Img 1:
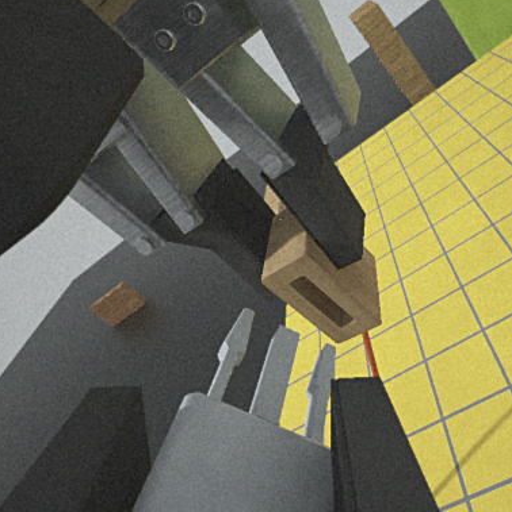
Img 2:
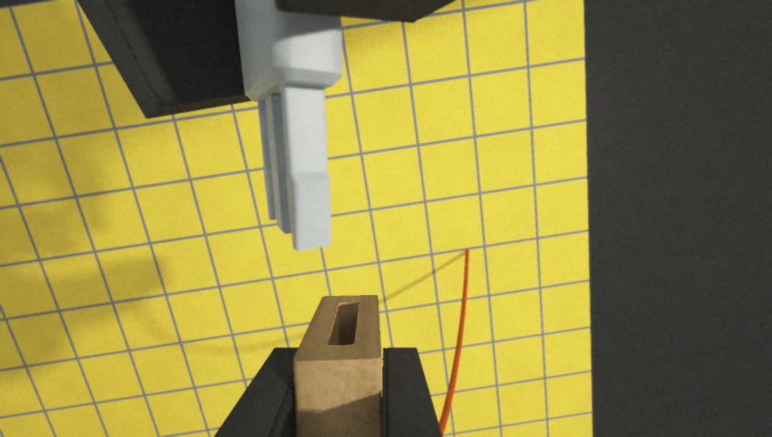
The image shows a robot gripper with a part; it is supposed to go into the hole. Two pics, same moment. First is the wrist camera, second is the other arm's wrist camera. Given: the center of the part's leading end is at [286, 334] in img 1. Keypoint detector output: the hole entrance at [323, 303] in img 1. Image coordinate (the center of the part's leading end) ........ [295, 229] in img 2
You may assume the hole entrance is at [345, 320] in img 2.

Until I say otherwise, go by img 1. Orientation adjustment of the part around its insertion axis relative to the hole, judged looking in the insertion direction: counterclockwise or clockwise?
clockwise
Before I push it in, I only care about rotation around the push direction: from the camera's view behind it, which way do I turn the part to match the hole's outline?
Clockwise
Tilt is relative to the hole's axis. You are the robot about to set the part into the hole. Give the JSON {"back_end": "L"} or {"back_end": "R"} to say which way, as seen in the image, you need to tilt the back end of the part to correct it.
{"back_end": "R"}
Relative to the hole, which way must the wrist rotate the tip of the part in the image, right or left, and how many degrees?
Left, 7 degrees
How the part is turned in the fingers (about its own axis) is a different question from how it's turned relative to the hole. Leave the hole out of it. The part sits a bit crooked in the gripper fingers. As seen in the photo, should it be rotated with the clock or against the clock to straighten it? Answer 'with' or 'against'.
against
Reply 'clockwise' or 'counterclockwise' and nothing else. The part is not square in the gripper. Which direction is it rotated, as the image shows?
clockwise
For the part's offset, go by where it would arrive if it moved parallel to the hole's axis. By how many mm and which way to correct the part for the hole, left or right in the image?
7.4 mm right
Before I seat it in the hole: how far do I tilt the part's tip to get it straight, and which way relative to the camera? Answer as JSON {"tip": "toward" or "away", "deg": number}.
{"tip": "toward", "deg": 7}
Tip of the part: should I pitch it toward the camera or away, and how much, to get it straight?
Toward, 7°
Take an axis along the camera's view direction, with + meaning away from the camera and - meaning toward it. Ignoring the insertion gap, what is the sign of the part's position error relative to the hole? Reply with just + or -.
-
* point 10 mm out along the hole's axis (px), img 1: [322, 337]
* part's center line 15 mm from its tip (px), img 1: [266, 406]
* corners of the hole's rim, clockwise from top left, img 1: [287, 283], [303, 275], [356, 321], [341, 328]
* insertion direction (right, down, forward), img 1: [0.05, -0.58, 0.82]
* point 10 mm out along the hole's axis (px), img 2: [344, 274]
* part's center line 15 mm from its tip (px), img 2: [287, 125]
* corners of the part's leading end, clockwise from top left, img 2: [268, 217], [295, 214], [332, 245], [296, 251]
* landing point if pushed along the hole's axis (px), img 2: [300, 367]
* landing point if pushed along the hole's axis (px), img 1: [295, 252]
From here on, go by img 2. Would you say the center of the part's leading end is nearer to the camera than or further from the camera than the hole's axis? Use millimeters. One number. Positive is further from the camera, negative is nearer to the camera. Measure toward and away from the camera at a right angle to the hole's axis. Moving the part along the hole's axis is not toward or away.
-15.9
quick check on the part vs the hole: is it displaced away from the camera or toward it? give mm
toward the camera, 15.9 mm
